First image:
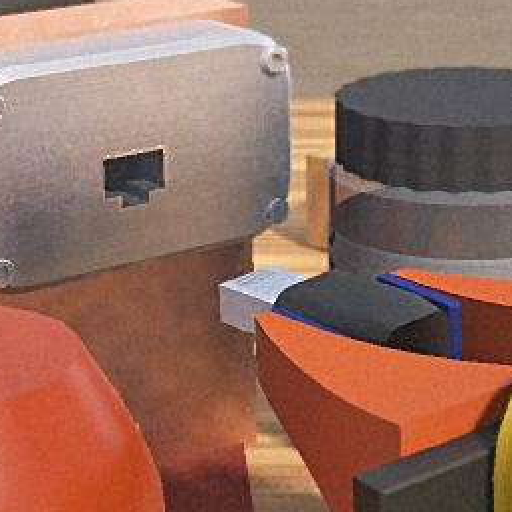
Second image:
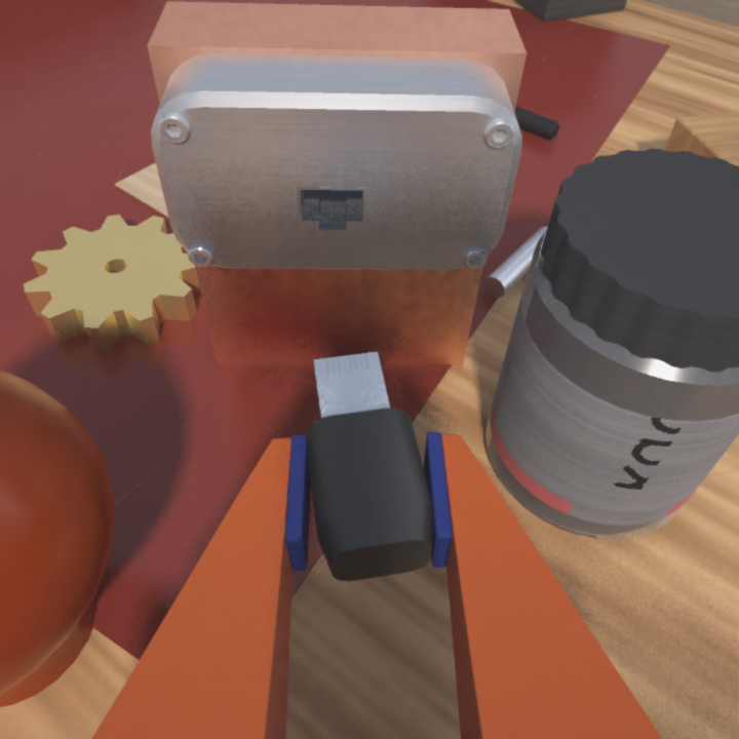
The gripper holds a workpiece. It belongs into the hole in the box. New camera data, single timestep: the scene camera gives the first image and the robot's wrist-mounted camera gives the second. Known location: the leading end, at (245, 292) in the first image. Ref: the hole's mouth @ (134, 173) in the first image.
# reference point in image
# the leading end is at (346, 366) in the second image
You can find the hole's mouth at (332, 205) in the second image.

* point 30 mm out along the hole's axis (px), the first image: (232, 212)
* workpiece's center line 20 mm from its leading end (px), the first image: (331, 323)
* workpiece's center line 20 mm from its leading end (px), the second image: (362, 458)
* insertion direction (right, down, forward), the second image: [-0.02, -0.75, 0.66]
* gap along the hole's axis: 29.0 mm
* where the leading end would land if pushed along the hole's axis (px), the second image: (346, 264)
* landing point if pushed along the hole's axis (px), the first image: (151, 250)
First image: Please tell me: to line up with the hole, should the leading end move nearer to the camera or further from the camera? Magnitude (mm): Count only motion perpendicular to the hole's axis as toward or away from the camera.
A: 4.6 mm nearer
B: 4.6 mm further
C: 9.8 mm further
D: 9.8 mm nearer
D
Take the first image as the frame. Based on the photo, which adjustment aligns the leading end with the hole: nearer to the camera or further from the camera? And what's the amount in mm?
9.8 mm nearer
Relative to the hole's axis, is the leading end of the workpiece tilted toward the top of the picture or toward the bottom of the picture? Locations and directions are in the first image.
down
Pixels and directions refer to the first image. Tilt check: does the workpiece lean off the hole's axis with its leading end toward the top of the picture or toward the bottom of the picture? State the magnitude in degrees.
3° down
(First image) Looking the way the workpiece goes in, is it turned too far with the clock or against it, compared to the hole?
Against it
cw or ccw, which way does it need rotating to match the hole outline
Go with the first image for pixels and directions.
cw
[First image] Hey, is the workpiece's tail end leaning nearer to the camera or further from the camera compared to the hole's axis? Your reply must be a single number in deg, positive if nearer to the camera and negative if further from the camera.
-7
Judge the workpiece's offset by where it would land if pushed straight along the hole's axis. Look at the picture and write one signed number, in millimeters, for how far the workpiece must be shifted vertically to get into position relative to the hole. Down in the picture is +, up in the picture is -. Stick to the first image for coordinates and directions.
-11.3 mm
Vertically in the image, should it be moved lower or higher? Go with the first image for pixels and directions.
Higher
